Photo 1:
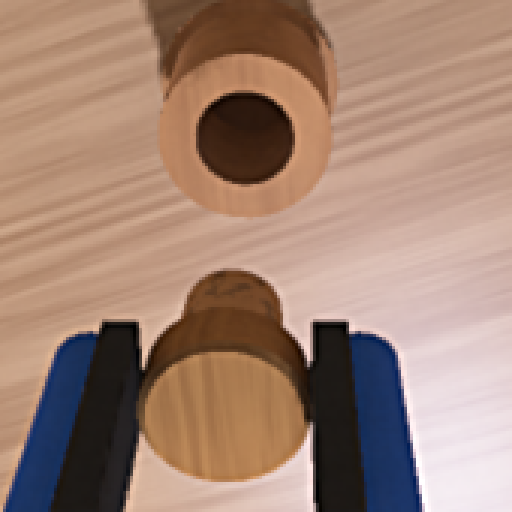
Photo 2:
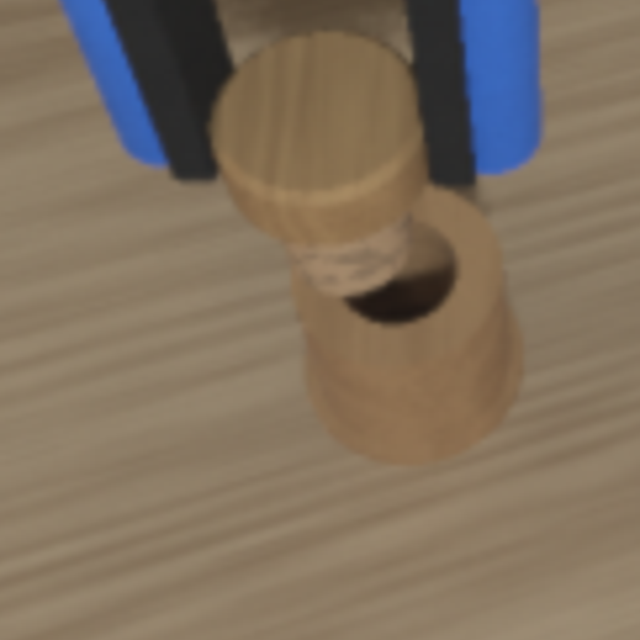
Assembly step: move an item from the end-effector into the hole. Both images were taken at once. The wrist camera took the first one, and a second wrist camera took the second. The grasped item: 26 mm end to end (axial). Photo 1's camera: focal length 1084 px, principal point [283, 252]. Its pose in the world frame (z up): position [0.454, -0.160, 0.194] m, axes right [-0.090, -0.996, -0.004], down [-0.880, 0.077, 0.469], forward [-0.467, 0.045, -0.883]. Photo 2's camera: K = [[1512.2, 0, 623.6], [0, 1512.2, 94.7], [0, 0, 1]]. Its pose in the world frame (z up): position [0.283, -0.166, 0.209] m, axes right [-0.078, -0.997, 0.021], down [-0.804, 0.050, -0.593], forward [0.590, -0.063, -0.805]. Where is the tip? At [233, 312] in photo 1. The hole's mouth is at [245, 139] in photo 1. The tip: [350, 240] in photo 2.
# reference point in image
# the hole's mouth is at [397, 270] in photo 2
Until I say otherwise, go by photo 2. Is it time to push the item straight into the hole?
Not yet. Shift the item 5 mm right and 13 mm away from the camera. Then push it straight in.
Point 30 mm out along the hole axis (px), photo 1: [237, 219]
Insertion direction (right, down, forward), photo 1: [0.00, -0.47, 0.88]
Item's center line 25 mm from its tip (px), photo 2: [319, 112]
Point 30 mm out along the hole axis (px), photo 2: [372, 146]
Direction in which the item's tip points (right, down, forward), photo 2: [-0.02, 0.59, 0.80]
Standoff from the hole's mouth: 32 mm
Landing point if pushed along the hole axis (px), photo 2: [380, 364]
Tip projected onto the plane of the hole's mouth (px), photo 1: [241, 216]
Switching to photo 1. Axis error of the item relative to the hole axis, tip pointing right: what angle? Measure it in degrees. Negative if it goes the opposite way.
0
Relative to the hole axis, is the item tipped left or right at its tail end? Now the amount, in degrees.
0°
